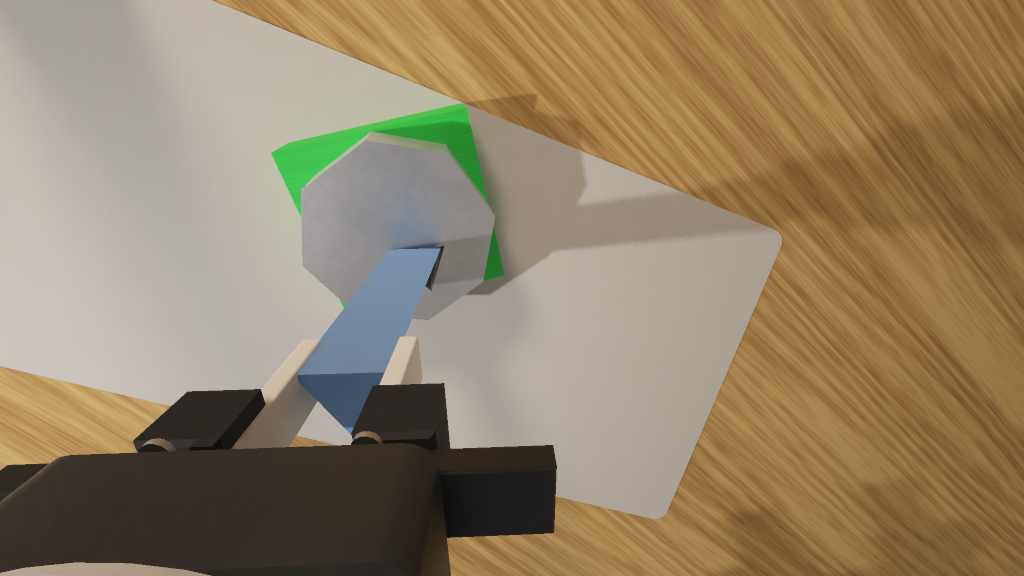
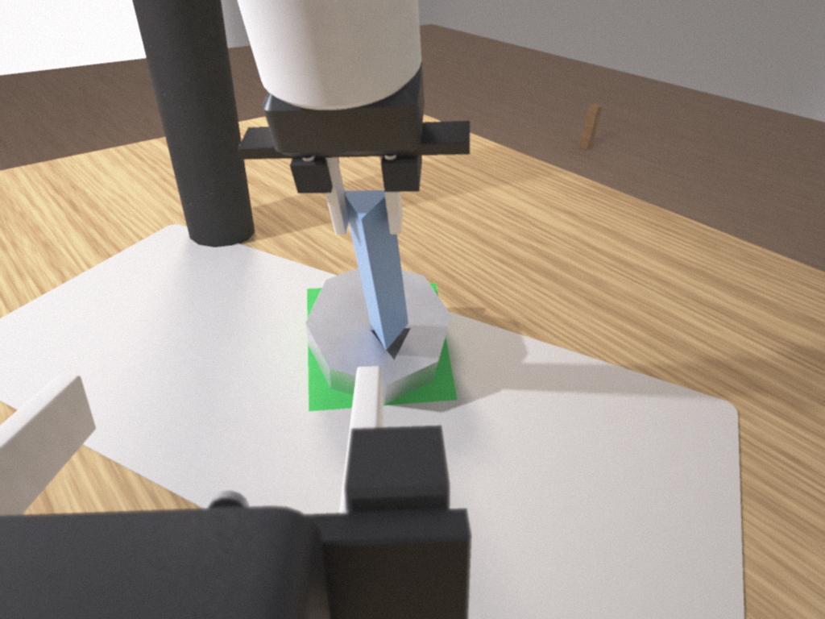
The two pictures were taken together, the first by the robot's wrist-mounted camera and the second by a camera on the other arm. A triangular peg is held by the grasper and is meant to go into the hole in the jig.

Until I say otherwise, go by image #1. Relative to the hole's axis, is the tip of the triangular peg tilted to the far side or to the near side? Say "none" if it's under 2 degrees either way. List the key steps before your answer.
Tip at (416, 262)
50 mm back along its center line: (393, 307)
If it were straight, that would be at (417, 315)
The difference has a component of 8.7 px to the near side
At about 2.3 px/mm, that's 8.7 / 2.3 = 3.8 mm
Its tail end leans asin(3.8 / 50) = 4° that way, so its tip points to the far side
Answer: Far side
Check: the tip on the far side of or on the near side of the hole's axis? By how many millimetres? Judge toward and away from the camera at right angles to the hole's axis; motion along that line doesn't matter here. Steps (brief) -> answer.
Image #1: tip at (416, 262), hole at (423, 265)
Image #2: tip at (388, 331), hole at (391, 339)
Let g be the gap along the axis, d the offset away from image #1's camera, and s the offset to the right in image #1
s ≈ -2.9 mm
In image #1 it looks -1.6 mm out along the axis: 0.41 g + 0.91 d + 0.02 s = -1.6
In image #2 it looks 4.2 mm out along the axis: 0.51 g - 0.86 d - 0.05 s = 4.2
Solving: g = 2.9 mm, d = -3.0 mm
Answer: 3.0 mm to the near side
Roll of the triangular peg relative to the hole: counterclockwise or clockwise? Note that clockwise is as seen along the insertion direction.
Clockwise
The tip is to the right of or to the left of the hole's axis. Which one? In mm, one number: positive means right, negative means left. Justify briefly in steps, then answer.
Tip at (416, 262), hole at (423, 265)
Gap along the axis ≈ 2.8 mm
Pushed straight in, it lands at (416, 260)
Its miss has a component of 6.1 px left
Scale that way ≈ 2.08 px/mm
Offset = 6.1 / 2.08 = 2.9 mm
Answer: -2.9
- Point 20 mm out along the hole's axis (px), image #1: (423, 283)
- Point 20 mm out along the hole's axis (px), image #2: (393, 321)
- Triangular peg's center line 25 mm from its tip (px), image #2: (383, 306)
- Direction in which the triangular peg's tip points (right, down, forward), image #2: [0.07, 0.64, 0.77]
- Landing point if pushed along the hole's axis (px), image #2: (388, 334)
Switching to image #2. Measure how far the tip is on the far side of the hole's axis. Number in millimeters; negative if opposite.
3.2
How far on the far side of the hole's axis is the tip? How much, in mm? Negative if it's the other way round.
3.2
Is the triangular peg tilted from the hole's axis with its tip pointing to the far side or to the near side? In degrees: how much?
5 degrees to the near side
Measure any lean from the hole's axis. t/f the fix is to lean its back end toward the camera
true
